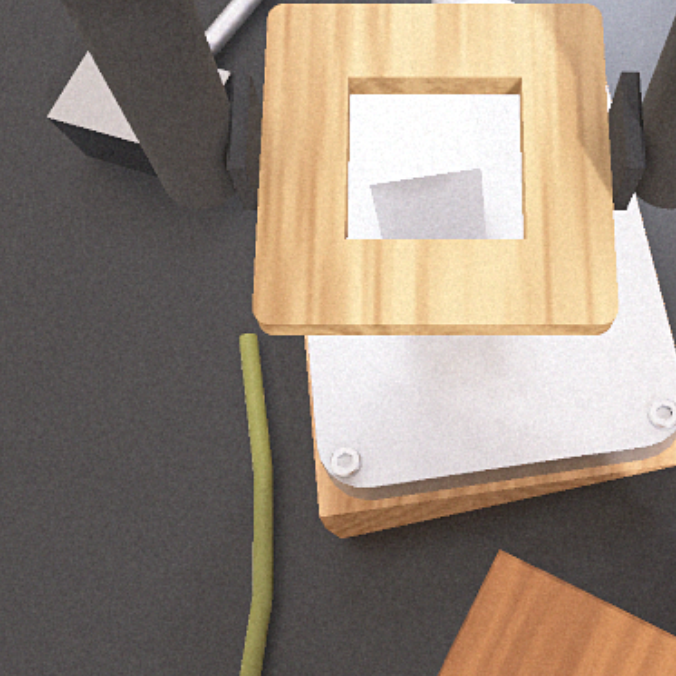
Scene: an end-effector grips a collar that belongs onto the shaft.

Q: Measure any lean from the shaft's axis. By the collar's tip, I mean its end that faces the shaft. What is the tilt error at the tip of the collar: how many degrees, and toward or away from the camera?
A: 11° away from the camera
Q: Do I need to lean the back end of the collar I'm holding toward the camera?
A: No.
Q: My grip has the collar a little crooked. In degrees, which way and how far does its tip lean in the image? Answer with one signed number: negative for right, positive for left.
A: 3°
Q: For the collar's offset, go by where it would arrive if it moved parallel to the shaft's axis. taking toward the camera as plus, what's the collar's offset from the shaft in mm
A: +42.1 mm
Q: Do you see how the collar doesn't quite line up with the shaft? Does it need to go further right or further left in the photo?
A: It needs to go further left.
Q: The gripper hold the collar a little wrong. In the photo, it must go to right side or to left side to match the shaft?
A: Left side
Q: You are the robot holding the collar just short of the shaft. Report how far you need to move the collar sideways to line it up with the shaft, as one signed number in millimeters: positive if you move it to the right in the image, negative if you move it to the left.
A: -1.7 mm
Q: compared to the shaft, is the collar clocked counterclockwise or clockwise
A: clockwise
